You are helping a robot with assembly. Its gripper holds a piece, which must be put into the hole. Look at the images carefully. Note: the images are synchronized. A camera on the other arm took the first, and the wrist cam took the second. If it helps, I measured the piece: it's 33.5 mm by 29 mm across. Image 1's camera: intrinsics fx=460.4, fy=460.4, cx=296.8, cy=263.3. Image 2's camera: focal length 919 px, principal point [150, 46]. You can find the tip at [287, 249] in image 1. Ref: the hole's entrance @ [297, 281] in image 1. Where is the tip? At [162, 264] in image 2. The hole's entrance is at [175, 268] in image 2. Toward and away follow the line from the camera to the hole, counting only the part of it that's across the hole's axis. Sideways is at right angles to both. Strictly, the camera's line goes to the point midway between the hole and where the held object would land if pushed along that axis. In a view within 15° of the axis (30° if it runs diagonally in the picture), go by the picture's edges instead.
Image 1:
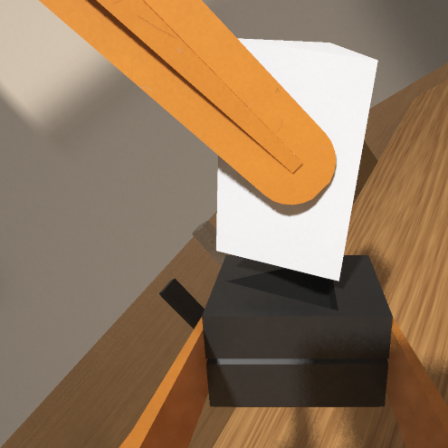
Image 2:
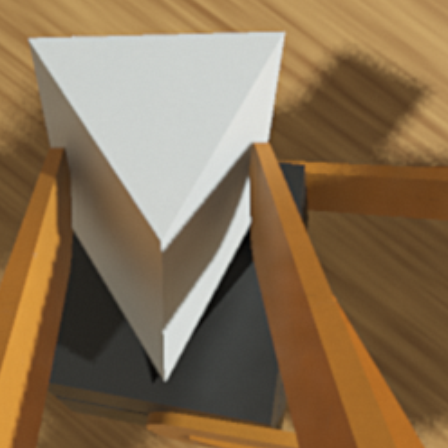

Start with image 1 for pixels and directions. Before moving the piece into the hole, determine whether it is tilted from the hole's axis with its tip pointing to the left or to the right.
left
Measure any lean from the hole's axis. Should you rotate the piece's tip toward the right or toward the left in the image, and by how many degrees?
Toward the right, 6°
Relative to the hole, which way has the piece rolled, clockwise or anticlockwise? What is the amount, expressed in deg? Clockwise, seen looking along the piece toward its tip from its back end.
anticlockwise, 13°
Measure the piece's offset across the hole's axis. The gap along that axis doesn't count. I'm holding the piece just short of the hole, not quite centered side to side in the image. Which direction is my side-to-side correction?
Rightward.
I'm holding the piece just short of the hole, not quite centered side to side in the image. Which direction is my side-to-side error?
Leftward.
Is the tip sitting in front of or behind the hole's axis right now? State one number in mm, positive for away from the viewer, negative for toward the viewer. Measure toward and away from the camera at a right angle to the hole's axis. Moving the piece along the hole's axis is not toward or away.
0
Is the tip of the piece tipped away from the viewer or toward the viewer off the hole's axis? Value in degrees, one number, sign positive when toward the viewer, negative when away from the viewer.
-7
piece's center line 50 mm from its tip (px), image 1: [308, 51]
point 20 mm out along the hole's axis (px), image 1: [297, 212]
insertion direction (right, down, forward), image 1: [0.00, 0.92, 0.38]
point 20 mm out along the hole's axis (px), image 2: [157, 227]
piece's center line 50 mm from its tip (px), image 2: [157, 101]
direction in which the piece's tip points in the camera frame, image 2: [0.02, 0.60, 0.80]
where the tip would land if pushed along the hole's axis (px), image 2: [170, 282]
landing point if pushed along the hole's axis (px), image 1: [287, 280]
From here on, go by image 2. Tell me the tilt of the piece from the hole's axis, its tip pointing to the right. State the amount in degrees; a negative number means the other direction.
-9
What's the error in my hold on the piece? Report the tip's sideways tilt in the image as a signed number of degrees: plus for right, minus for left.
-9°
